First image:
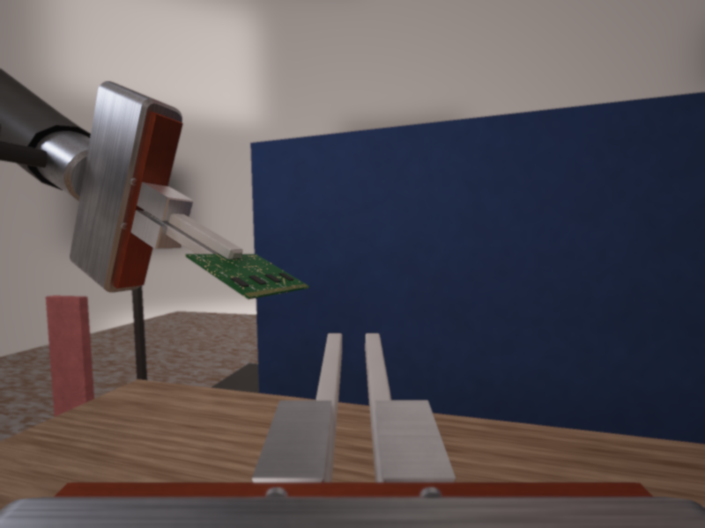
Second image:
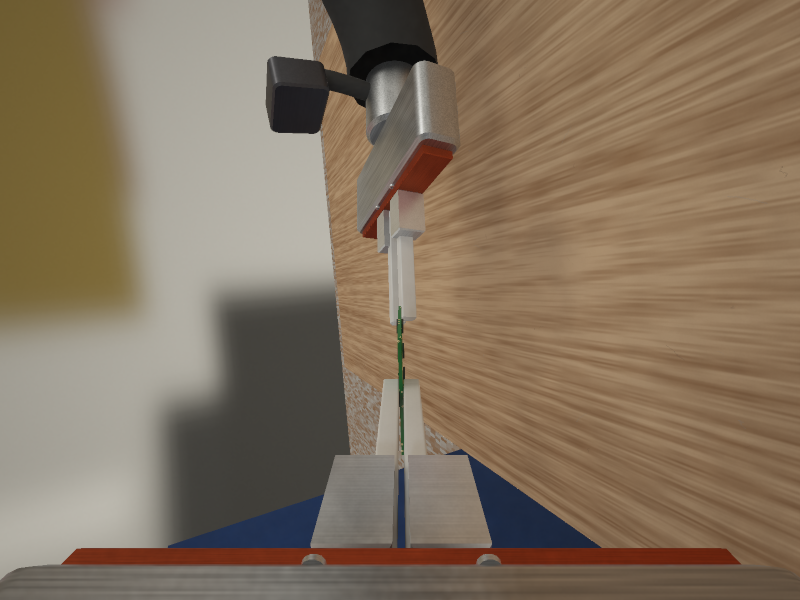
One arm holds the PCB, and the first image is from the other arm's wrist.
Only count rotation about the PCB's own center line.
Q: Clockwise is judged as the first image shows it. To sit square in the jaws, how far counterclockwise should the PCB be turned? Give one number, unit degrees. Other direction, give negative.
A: +1.8
